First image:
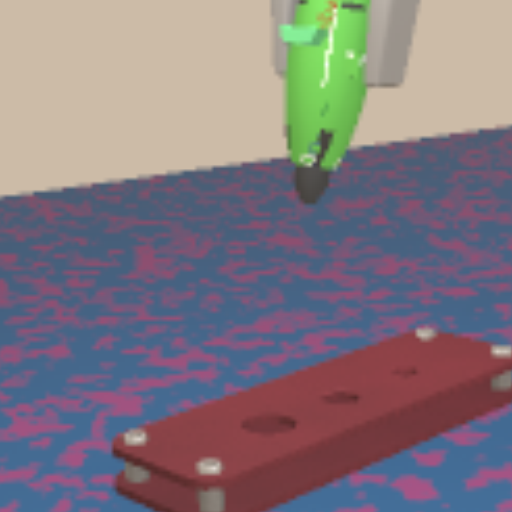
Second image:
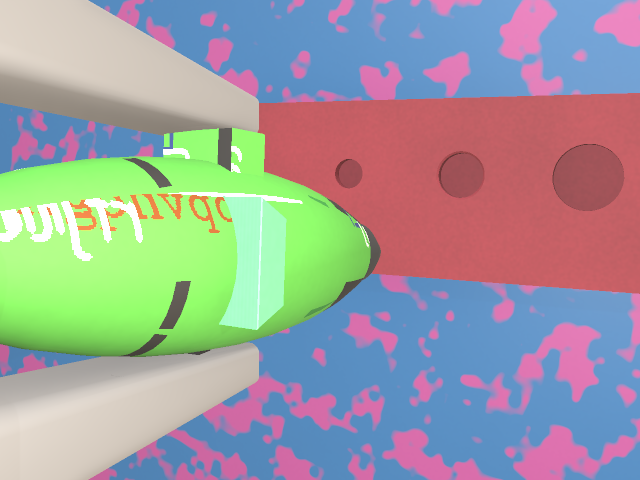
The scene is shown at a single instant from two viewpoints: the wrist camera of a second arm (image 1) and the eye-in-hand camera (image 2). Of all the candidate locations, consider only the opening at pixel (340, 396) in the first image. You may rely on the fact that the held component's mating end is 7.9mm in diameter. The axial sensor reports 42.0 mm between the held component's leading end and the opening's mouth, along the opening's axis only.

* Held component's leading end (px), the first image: (307, 202)
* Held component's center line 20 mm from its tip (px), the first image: (321, 111)
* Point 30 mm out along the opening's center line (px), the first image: (338, 266)
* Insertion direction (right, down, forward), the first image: [0.06, 0.95, 0.30]
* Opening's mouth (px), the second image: (460, 175)
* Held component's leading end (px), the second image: (369, 251)
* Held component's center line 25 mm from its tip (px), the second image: (247, 254)
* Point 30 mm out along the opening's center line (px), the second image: (417, 169)
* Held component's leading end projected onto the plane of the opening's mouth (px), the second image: (441, 236)
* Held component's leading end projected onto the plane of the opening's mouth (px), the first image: (312, 382)
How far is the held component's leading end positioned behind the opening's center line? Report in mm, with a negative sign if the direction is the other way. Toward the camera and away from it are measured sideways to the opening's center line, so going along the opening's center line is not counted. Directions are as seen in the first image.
+10.1
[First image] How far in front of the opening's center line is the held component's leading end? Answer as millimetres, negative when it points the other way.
-10.1
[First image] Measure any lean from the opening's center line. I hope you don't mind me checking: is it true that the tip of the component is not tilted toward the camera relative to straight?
No
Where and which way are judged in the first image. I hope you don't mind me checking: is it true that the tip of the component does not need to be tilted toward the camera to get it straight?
Yes
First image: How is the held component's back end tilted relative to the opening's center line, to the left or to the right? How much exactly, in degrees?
10° right
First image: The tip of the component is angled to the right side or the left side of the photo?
It is angled to the left side.
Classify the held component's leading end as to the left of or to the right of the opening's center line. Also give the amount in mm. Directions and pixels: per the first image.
6.3 mm left
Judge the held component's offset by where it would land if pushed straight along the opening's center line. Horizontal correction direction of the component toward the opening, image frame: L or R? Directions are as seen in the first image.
R
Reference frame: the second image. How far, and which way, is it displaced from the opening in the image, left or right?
3.3 mm left
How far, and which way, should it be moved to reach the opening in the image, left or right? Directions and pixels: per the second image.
3.3 mm right
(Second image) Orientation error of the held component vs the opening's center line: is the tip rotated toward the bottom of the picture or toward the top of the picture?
Down
